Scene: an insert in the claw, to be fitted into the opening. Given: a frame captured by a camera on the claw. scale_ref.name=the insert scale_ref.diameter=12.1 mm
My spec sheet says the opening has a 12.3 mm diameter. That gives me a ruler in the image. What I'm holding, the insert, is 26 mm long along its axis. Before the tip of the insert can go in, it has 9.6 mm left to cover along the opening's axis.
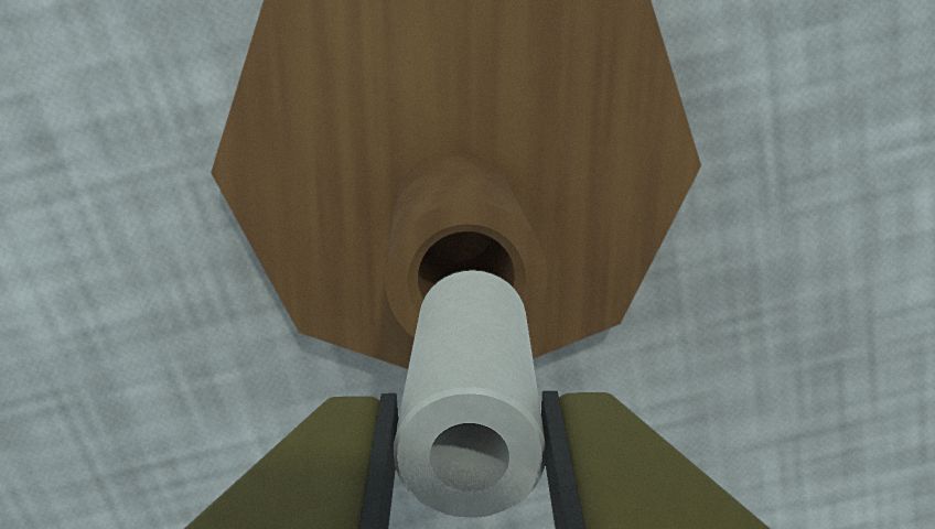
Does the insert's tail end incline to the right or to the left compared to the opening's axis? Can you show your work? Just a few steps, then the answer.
Leading end at (472, 320)
20 mm back along its center line: (470, 414)
If it were straight, that would be at (488, 413)
The difference has a component of 18.0 px to the left
At about 11.53 px/mm, that's 18.0 / 11.53 = 1.6 mm
Its tail end leans asin(1.6 / 20) = 5° that way, so its leading end points to the right
Final answer: Left

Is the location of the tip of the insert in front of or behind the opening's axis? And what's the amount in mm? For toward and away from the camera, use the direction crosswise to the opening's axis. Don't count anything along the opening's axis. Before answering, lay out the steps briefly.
Leading end at (472, 320), opening at (466, 281)
Gap along the axis ≈ 9.6 mm
Pushed straight in, it lands at (467, 290)
Its miss has a component of 8.7 px away from the viewer
Scale that way ≈ 7.44 px/mm
Offset = 8.7 / 7.44 = 1.2 mm
Final answer: Behind, 1.2 mm

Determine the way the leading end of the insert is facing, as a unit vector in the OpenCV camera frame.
[0.02, -0.33, 0.94]

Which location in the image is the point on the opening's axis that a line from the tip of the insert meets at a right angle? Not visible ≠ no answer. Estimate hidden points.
(472, 311)

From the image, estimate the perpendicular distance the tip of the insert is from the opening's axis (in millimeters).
1.2 mm
